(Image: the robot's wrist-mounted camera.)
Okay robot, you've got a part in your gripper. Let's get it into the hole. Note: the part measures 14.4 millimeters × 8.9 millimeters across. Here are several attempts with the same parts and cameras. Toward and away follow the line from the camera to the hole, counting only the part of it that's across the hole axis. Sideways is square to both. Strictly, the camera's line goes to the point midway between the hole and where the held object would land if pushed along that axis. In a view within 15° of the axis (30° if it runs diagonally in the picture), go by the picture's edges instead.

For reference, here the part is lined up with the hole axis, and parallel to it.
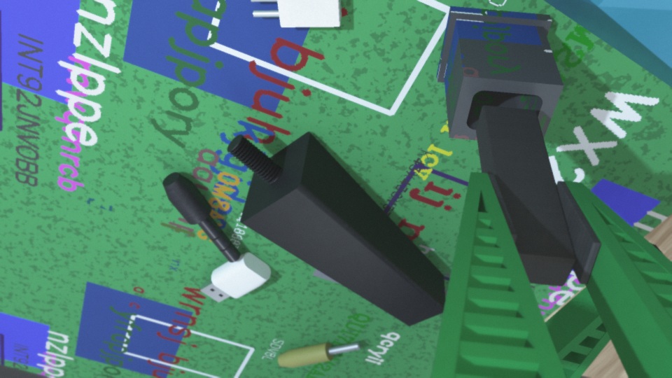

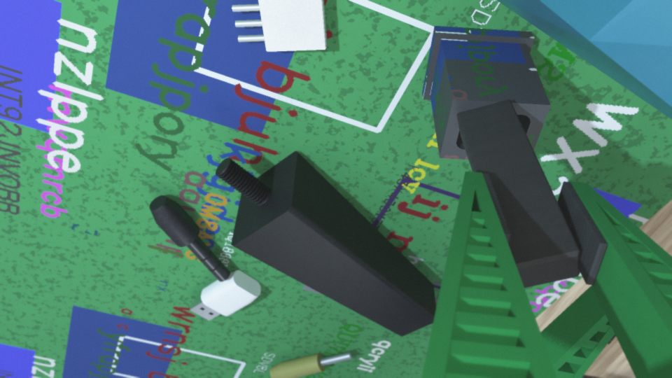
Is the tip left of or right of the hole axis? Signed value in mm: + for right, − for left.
-1

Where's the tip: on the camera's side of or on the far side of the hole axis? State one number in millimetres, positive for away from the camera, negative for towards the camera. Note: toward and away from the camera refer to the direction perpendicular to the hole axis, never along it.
-7

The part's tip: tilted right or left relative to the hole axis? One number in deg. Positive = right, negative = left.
-5

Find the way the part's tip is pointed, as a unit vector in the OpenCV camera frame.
[-0.06, -0.70, 0.71]
